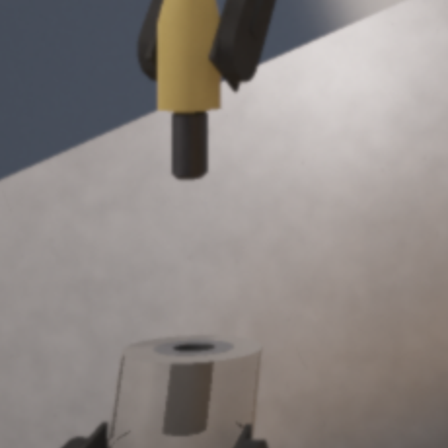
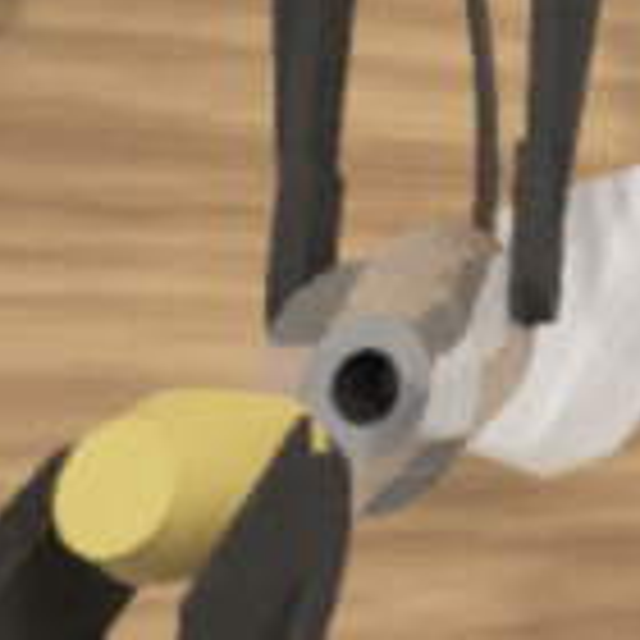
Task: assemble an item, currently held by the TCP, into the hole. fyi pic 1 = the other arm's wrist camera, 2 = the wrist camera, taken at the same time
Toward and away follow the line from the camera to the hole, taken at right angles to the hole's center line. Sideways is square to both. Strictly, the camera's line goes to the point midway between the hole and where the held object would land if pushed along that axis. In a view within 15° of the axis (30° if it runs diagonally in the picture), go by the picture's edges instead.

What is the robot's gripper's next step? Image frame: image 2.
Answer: Swing the item's rear end 14° down in the image, pivoting on its leading end. Shift the item 4 mm left. Then push it straight in.
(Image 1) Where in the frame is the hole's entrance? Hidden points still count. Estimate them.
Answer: (194, 347)
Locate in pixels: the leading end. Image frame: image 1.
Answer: (189, 177)
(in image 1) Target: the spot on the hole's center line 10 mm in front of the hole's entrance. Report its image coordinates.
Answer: (202, 277)
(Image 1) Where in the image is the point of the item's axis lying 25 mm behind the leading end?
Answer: (190, 21)
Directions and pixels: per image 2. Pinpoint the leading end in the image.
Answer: (308, 477)
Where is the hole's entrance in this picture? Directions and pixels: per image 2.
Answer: (365, 386)
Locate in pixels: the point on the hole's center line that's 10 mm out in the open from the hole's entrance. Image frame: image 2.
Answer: (324, 418)
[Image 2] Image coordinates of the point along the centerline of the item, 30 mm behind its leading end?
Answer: (129, 486)
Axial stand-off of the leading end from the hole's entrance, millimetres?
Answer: 25 mm
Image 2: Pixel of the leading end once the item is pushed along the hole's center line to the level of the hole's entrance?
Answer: (413, 388)
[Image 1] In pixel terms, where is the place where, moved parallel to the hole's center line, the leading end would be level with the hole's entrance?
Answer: (168, 346)
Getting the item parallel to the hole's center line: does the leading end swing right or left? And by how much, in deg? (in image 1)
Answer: Left, 6°
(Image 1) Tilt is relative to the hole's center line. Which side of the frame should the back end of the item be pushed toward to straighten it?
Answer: Right
